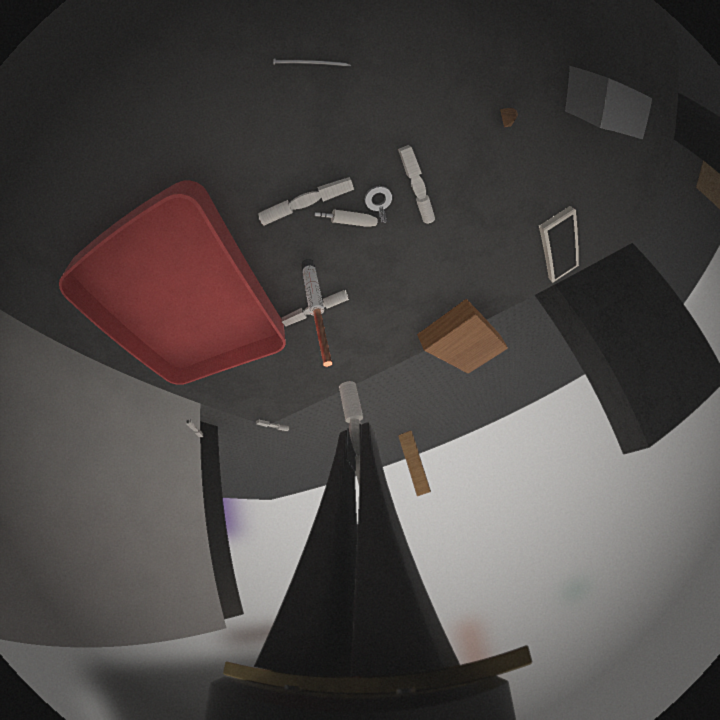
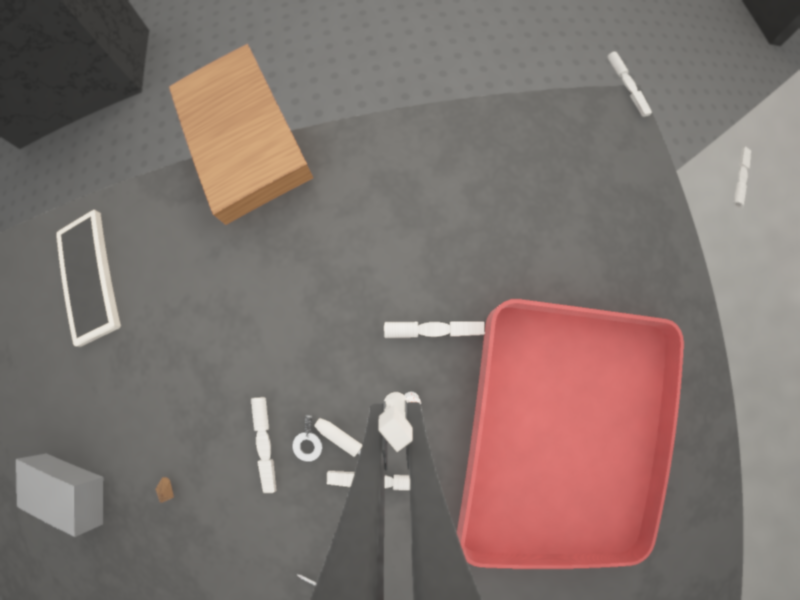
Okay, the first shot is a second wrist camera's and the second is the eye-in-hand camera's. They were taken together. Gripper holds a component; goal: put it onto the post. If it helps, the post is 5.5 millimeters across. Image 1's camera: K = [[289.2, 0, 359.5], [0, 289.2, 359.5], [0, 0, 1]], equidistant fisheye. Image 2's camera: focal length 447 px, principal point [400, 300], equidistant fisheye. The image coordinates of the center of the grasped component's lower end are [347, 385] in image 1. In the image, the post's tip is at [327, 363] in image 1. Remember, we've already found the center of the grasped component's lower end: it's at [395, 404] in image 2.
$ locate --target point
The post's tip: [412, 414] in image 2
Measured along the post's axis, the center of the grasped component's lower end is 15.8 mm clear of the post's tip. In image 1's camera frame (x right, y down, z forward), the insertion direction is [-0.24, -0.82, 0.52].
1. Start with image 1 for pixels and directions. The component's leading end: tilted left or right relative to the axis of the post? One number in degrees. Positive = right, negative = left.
2

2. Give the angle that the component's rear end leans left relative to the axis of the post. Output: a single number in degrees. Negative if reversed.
2

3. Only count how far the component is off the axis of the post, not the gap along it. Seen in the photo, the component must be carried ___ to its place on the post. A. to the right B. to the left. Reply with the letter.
B

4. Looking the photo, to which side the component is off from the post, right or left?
Right

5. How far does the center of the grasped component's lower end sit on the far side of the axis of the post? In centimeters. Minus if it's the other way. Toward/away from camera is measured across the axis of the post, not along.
0.38

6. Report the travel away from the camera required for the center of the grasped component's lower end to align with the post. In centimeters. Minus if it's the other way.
-0.38
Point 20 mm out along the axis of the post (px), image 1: [333, 392]
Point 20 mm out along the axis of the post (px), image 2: [413, 418]
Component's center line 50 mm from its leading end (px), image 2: [395, 423]
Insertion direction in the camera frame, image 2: [0.02, 0.15, 0.99]
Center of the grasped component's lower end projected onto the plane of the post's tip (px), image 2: [396, 401]
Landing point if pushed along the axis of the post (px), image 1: [342, 363]
